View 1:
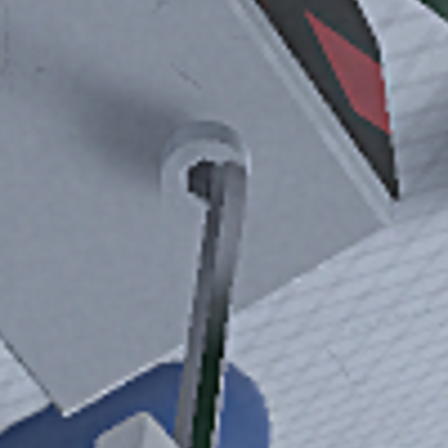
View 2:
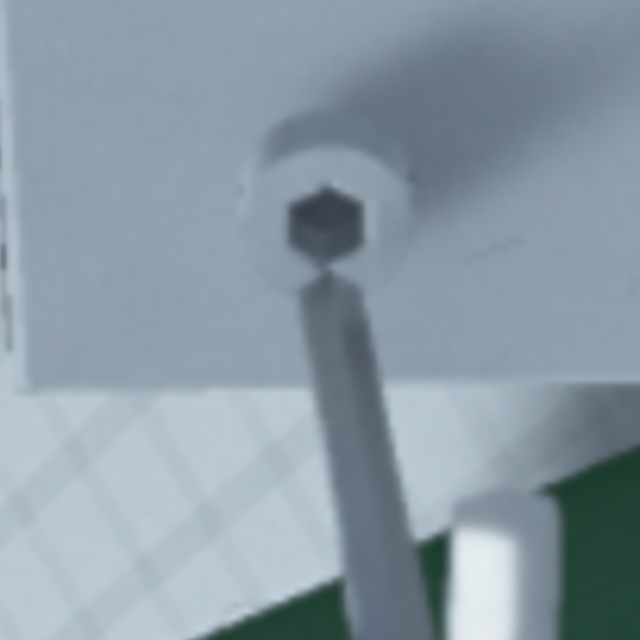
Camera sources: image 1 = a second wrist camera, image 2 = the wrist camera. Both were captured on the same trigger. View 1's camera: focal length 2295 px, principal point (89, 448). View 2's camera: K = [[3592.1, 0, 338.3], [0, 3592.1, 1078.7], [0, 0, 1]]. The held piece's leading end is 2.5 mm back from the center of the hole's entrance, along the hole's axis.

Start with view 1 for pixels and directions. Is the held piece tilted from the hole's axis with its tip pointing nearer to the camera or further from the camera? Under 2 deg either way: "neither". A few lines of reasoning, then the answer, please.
If it were straight, the held piece would be seen about 25° from end-on
It's seen about 24° from end-on
Its back end leans 25 - 24 = 1° nearer to the camera, so its tip points further from the camera
Answer: neither

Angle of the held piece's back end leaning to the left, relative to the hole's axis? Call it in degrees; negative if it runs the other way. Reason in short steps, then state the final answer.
Tip at (230, 176)
50 mm back along its center line: (196, 429)
If it were straight, that would be at (228, 439)
The difference has a component of 32.3 px to the left
At about 12.28 px/mm, that's 32.3 / 12.28 = 2.6 mm
Its back end leans asin(2.6 / 50) = 3° that way, so its tip points to the right
Answer: 3

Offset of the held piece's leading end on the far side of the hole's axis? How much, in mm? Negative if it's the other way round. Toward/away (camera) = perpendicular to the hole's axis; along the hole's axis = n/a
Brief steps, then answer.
View 1: tip at (230, 176), hole at (205, 181)
View 2: tip at (329, 302), hole at (328, 228)
Let g be the gap along the axis, d the offset away from view 1's camera, and s the offset to the right in view 1
s ≈ 2.5 mm
In view 1 it looks -0.5 mm out along the axis: 0.43 g + 0.9 d - 0.01 s = -0.5
In view 2 it looks 3.8 mm out along the axis: 0.43 g - 0.57 d + 0.7 s = 3.8
Solving: g = 2.5 mm, d = -1.7 mm
Answer: -1.7

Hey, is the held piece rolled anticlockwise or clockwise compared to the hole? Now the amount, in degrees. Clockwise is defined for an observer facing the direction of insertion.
0 deg
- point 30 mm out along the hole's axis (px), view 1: (201, 324)
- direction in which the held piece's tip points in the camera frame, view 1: [0.11, -0.51, 0.85]
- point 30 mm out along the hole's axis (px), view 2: (351, 512)
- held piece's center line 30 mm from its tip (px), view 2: (381, 577)
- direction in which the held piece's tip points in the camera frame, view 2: [-0.08, -0.59, 0.80]
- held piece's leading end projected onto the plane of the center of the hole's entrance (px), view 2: (328, 281)
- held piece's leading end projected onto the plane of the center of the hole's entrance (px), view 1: (230, 165)
